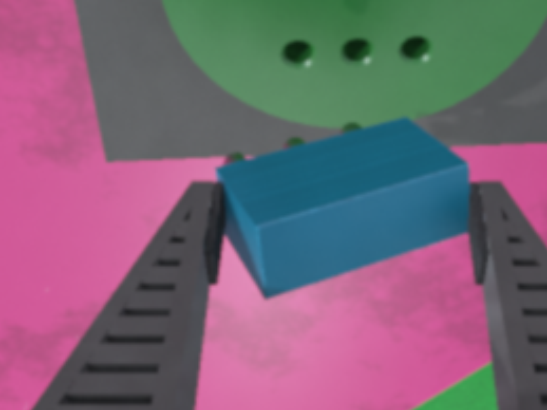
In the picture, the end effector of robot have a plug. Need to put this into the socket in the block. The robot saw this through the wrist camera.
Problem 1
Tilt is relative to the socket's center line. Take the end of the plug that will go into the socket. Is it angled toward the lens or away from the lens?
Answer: Away from the lens

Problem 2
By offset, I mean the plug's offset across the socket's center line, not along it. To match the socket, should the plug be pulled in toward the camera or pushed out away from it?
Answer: Pulled in

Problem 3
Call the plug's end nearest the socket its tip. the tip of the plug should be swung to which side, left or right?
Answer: right

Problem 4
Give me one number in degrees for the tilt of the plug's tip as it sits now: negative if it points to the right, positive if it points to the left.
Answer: +21°

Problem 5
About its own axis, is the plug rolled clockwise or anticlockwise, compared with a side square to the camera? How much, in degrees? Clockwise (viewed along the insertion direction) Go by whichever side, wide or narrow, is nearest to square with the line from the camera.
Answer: 33° clockwise
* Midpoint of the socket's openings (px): [357, 52]
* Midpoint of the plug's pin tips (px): [294, 148]
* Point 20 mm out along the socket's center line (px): [367, 117]
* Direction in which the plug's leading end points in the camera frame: [-0.41, -0.26, 0.88]
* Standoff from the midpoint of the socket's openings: 16.9 mm
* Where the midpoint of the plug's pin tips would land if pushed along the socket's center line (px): [291, 92]
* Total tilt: 27°
